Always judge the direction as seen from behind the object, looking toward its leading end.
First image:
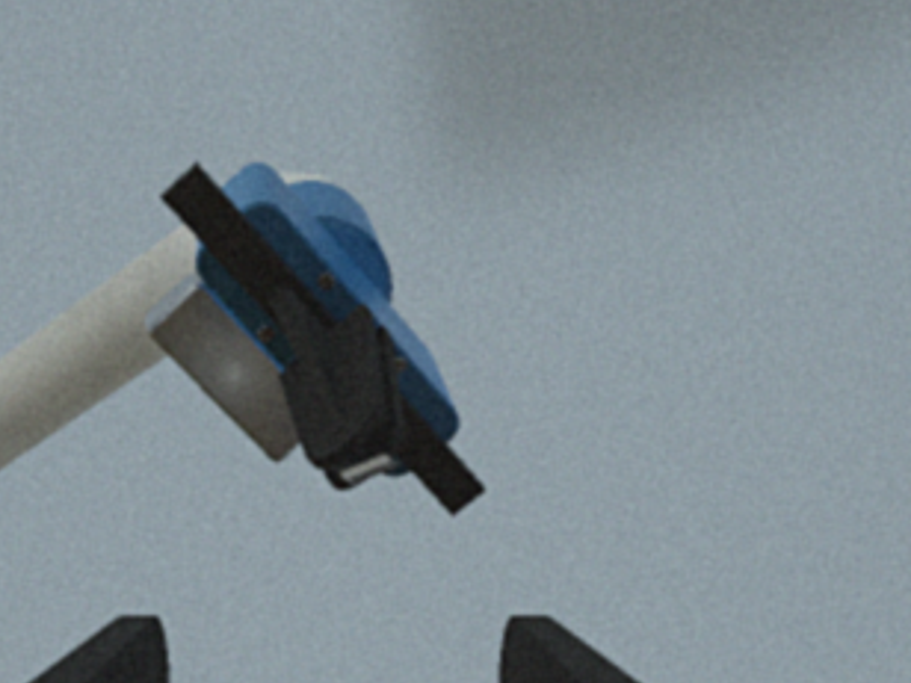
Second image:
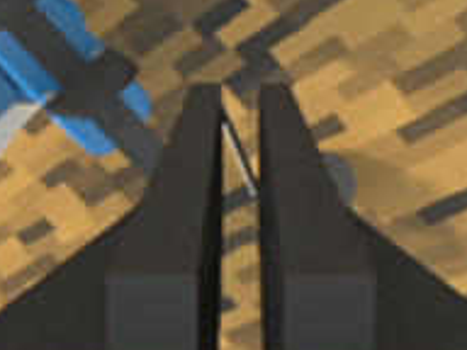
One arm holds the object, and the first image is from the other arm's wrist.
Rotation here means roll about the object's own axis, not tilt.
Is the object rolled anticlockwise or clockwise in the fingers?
Anticlockwise
